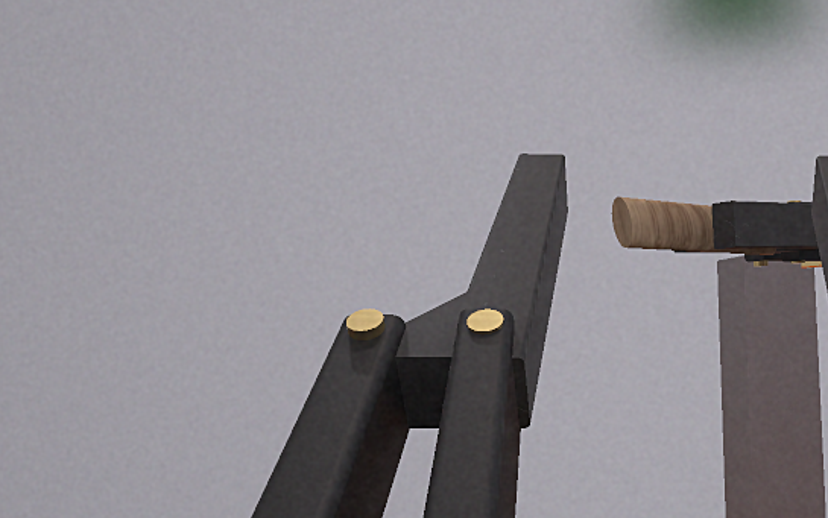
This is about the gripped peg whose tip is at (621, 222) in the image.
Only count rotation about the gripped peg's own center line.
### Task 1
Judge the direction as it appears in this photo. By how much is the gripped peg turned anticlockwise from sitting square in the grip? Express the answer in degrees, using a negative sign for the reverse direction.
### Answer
17

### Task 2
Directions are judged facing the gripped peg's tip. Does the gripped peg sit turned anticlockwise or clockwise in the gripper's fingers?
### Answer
anticlockwise

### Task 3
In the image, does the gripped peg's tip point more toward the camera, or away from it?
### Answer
toward

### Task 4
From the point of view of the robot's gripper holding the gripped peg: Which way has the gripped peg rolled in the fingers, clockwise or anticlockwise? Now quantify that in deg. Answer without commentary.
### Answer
17° clockwise

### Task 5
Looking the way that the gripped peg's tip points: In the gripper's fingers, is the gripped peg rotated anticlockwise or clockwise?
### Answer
clockwise
